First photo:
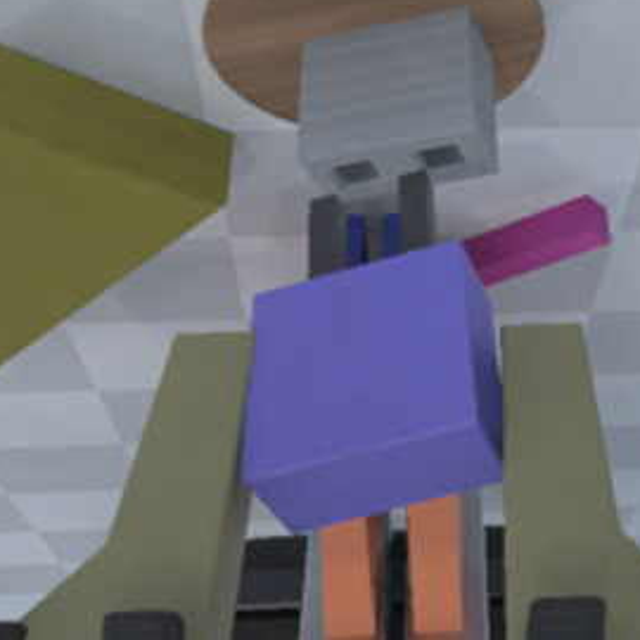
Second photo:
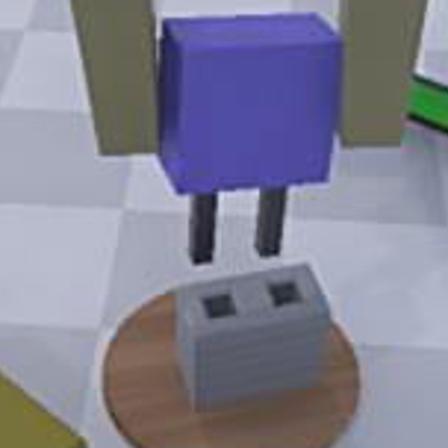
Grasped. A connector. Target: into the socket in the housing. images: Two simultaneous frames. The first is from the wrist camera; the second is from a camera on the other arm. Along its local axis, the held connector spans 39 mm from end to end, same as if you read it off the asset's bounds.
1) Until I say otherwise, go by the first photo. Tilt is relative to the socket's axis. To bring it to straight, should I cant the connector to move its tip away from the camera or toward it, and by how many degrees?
Tip toward the camera, 11°
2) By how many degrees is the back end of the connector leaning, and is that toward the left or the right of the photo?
2°, toward the right.
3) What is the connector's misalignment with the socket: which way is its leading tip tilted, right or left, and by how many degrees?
Left, 2 degrees
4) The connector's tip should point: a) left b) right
b
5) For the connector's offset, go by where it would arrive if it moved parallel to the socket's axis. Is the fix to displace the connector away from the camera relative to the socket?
Yes
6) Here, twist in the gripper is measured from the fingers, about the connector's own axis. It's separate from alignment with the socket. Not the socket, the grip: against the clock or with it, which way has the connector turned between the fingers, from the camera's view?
against
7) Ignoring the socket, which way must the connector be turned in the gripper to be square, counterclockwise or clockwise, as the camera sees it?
It must be turned clockwise in the gripper.
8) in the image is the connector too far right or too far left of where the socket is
too far left
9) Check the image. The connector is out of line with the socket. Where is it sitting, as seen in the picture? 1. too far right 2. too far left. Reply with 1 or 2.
2
